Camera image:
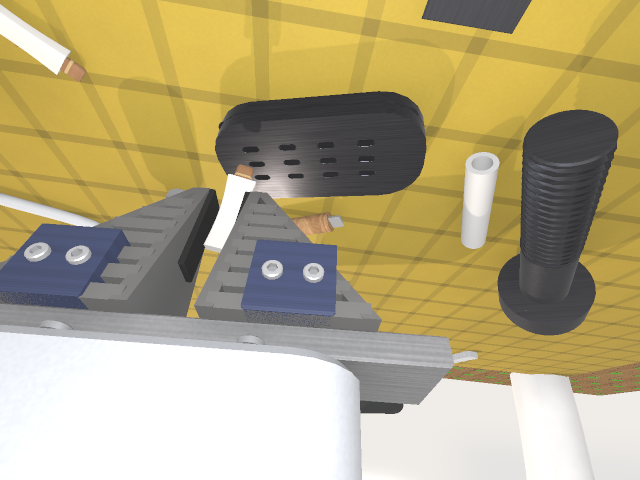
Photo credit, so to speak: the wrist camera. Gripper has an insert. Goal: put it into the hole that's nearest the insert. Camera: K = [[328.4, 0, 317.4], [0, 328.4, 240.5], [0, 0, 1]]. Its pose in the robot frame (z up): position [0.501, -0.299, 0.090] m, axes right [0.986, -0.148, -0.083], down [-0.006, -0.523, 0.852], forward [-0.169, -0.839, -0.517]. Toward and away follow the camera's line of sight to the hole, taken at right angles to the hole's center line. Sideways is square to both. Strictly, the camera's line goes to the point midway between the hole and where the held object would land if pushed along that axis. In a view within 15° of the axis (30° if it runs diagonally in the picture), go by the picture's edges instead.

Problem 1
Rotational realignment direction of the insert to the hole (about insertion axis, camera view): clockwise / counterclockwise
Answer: counterclockwise
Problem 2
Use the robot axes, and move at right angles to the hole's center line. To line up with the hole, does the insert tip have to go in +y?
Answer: yes
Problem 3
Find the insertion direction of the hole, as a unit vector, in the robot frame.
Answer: [0.00, 0.00, -1.00]
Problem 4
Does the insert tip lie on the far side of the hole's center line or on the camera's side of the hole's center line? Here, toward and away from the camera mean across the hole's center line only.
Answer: far side
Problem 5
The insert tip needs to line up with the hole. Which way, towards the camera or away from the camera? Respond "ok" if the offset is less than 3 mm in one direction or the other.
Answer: ok
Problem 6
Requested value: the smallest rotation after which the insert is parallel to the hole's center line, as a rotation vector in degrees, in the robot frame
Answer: [-4, 5, 0]
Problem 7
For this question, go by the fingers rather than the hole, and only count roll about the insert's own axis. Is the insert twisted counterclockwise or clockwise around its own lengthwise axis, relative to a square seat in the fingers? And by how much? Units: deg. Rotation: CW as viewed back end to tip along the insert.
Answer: 15 degrees clockwise
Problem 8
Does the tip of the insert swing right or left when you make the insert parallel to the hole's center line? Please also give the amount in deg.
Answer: 2 degrees left
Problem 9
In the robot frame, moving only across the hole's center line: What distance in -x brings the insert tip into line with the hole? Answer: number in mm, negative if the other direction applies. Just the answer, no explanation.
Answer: -0.7
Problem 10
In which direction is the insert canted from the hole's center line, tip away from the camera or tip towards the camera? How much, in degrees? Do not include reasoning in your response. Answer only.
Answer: 6 degrees towards
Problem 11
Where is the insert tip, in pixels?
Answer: [246, 167]
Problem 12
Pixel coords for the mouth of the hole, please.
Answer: [250, 149]
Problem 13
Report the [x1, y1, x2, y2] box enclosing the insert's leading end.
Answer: [238, 164, 253, 171]
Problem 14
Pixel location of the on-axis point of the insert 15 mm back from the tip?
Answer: [233, 206]
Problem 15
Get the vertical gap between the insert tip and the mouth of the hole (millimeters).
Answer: 6.7
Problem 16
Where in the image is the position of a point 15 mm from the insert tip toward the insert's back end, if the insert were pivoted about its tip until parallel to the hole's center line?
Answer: [236, 204]
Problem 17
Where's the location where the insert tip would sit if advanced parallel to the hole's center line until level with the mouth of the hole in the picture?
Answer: [250, 153]
